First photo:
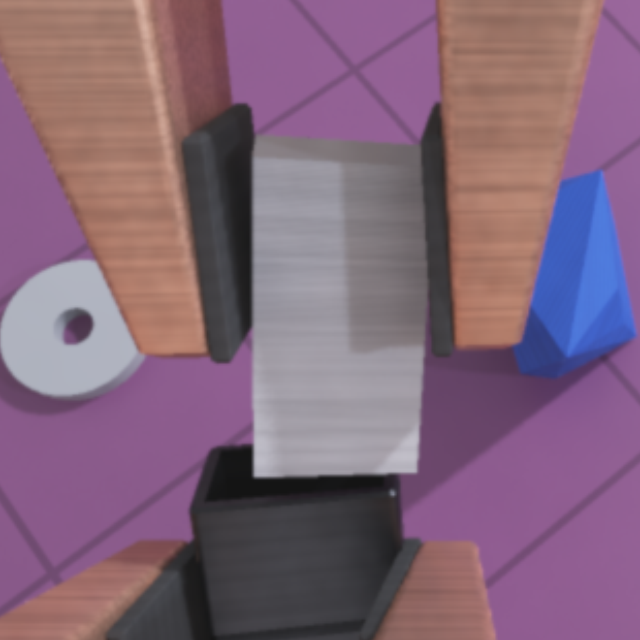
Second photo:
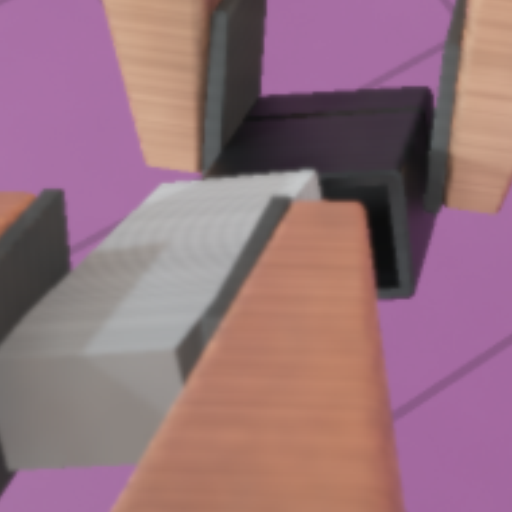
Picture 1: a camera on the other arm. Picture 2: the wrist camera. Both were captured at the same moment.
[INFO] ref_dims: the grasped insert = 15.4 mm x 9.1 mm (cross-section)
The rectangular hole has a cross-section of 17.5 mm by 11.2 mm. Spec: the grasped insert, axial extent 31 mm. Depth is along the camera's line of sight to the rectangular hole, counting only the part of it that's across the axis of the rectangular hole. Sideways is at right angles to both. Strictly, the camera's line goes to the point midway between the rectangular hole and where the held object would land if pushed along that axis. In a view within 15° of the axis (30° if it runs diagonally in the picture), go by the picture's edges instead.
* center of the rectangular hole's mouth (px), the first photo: (299, 467)
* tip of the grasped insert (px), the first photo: (335, 452)
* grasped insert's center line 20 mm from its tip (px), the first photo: (340, 265)
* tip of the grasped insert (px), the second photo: (247, 221)
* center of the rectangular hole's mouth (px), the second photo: (306, 242)
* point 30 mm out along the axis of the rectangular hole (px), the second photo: (218, 428)
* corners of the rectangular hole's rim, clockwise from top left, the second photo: (210, 194), (387, 184), (400, 288), (227, 297)
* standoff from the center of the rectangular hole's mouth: 3.7 mm
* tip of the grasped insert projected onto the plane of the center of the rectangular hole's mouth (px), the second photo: (258, 203)
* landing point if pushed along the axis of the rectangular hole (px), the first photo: (338, 484)
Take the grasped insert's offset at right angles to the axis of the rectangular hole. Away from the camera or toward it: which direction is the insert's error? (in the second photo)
Toward the camera.
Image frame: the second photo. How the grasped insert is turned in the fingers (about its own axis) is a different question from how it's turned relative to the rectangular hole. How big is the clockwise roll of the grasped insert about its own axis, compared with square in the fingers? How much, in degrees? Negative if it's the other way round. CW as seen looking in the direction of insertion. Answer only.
-10
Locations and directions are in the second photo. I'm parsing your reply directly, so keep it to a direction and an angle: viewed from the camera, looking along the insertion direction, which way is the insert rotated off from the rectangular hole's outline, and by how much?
counterclockwise 4°
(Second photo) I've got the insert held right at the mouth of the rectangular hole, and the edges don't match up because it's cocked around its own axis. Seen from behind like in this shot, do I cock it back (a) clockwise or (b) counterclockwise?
a
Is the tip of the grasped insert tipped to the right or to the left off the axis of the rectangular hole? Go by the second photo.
right
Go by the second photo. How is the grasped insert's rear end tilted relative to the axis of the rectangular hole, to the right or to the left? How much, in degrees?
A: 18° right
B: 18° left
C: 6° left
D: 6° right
C
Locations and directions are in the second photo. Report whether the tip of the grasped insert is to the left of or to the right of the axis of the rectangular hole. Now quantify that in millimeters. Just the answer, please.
5.9 mm left
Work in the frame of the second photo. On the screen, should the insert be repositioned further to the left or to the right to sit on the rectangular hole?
It should be repositioned further to the right.
